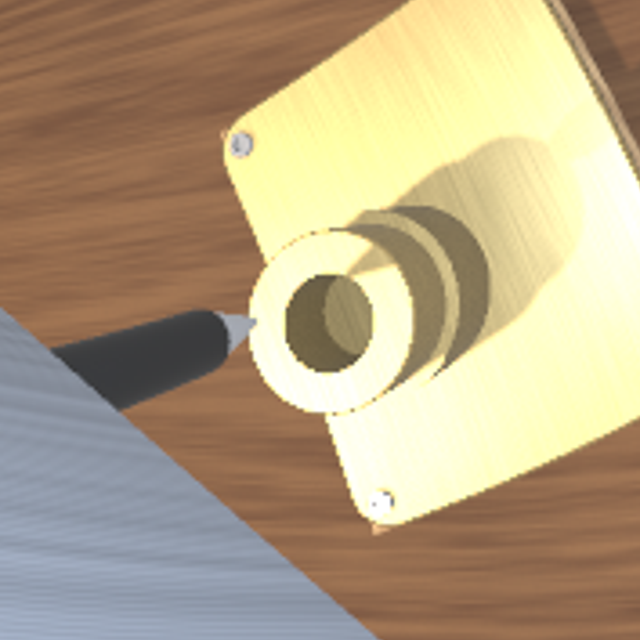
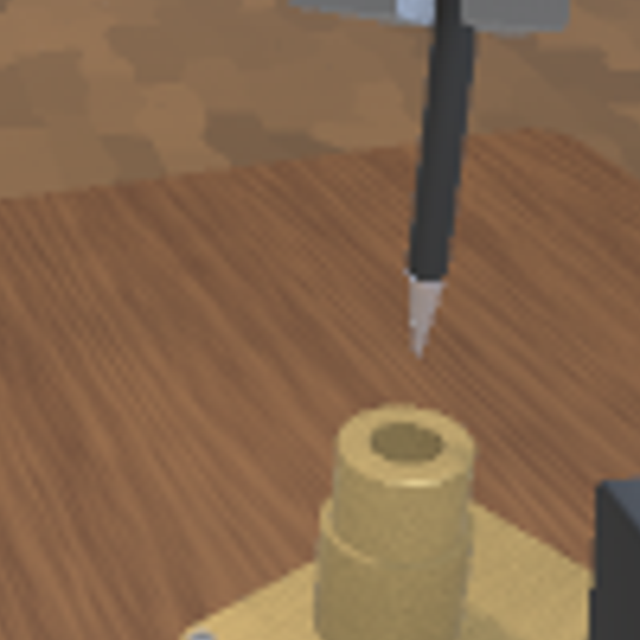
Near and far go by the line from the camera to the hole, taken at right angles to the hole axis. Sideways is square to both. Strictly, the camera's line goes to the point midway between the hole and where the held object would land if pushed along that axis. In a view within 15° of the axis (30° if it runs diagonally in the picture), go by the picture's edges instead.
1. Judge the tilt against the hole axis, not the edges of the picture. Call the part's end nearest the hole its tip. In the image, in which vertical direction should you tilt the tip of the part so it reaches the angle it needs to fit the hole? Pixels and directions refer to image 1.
Down
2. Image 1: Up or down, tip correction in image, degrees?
Down 2.0°
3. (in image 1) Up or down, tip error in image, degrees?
Up 2.0°
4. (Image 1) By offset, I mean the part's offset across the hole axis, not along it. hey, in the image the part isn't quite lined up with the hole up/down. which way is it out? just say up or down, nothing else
up
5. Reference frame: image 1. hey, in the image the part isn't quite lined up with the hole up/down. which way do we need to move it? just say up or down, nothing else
down
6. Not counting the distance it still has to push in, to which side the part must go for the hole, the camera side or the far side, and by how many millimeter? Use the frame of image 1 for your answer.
To the camera side, 3 mm.
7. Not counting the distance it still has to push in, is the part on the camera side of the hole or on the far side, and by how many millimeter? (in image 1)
On the far side, 3 mm.
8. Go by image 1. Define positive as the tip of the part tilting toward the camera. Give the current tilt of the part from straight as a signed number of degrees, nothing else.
-4.1
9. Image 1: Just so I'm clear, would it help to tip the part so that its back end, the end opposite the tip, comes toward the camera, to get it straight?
No
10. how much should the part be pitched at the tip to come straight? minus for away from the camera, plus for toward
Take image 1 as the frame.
+4.1°
